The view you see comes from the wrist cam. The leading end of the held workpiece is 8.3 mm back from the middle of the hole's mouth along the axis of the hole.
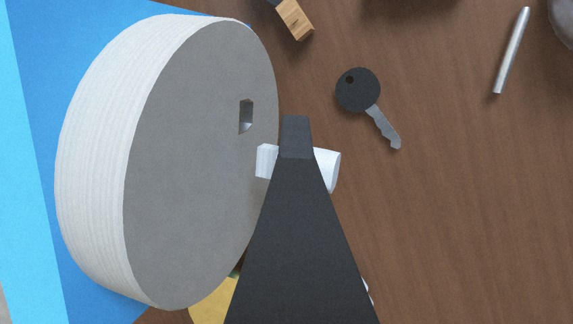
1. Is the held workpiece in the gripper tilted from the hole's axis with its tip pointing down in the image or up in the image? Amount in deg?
0 degrees

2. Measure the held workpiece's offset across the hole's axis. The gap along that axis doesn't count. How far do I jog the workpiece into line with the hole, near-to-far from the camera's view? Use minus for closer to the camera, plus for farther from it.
-5 mm

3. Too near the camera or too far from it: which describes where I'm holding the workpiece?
Too far from it.
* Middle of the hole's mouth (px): x=246, y=115
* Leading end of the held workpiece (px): x=261, y=157
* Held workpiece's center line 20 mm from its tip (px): x=306, y=166
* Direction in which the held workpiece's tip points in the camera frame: [-0.94, -0.19, 0.28]
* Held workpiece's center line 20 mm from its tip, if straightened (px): x=306, y=166
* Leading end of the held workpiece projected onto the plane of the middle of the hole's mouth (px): x=244, y=154
